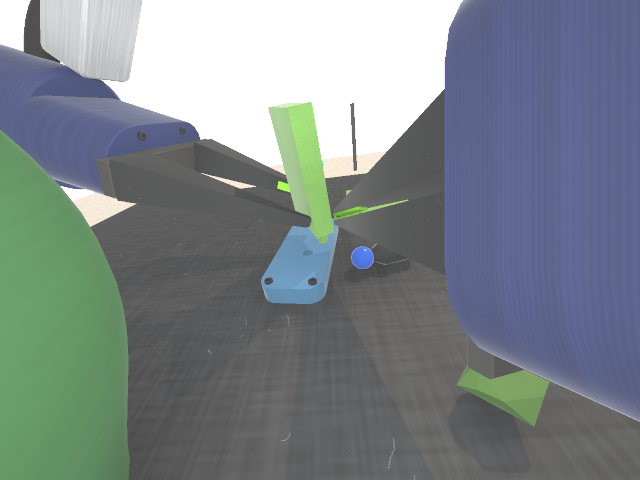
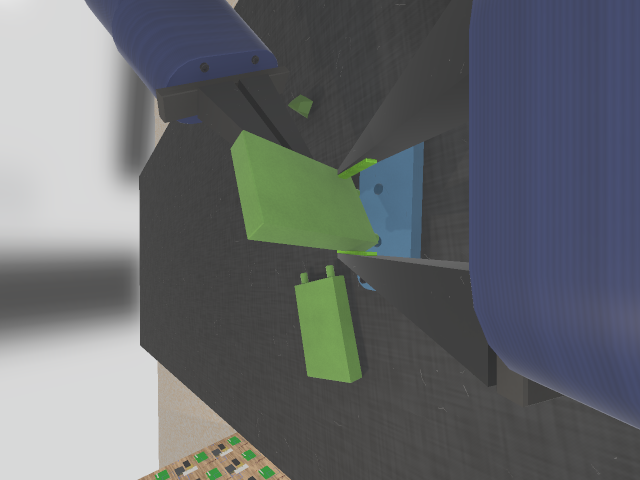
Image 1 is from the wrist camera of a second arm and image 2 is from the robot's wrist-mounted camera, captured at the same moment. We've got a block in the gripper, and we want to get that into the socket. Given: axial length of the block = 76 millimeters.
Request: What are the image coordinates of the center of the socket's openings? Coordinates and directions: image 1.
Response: (312, 240)
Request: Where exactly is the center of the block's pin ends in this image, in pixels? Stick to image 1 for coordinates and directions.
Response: (315, 231)
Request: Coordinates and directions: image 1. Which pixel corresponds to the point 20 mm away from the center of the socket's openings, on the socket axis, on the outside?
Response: (308, 214)
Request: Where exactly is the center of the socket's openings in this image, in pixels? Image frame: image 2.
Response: (377, 215)
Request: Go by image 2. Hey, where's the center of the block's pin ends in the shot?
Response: (365, 215)
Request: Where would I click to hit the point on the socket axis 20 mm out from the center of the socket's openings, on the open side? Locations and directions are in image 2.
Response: (354, 212)
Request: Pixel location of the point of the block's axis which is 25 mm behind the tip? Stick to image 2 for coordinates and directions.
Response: (336, 207)
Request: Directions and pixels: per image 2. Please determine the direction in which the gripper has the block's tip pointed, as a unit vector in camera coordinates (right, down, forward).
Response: [0.71, 0.10, 0.69]
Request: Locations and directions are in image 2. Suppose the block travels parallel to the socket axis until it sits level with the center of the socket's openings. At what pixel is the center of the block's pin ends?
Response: (373, 216)
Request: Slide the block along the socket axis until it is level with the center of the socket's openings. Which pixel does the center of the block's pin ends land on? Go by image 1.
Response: (316, 240)
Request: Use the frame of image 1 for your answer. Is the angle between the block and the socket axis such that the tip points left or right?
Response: right
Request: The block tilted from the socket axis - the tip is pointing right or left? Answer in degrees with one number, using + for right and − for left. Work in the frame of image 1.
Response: 3
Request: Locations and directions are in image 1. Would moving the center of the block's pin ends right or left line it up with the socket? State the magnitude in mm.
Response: 2.8 mm left
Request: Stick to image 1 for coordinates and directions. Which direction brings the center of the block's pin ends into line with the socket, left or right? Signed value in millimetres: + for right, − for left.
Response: -2.8
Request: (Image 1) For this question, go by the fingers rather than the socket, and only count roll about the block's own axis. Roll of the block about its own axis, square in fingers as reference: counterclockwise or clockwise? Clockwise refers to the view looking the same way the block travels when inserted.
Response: counterclockwise
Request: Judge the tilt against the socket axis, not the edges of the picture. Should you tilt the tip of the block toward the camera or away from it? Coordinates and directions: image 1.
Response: toward
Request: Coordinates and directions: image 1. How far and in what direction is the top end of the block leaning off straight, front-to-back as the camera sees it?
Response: 4° toward the camera
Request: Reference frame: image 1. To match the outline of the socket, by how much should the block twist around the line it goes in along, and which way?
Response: Clockwise, 31°.
